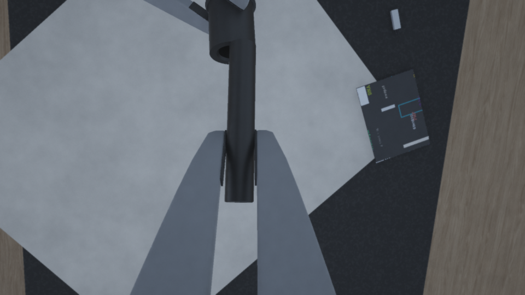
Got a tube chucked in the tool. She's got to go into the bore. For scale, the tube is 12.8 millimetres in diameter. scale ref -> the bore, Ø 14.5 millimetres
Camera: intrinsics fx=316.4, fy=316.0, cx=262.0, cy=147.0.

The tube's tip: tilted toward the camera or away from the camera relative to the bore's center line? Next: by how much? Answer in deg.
1.0° toward

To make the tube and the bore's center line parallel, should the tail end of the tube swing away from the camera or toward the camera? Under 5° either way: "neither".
neither

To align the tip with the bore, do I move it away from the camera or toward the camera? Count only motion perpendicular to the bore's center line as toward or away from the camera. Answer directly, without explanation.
Away

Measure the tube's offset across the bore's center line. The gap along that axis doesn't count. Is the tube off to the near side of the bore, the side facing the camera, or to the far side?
near

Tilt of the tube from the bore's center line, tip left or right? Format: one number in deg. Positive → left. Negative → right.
-4.0

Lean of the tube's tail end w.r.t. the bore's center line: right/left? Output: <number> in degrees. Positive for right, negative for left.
-4.0

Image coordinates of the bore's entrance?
(232, 53)

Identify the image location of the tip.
(242, 45)

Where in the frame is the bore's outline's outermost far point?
(233, 60)

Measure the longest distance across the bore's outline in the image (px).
28

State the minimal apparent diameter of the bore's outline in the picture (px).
14

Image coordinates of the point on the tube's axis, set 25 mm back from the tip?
(241, 94)

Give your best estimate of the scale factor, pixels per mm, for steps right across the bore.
2.0

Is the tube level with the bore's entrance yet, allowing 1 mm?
Yes

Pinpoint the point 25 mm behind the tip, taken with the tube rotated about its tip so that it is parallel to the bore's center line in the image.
(245, 94)

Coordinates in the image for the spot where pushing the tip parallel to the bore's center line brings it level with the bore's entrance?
(242, 44)

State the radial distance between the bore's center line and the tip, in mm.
10.4
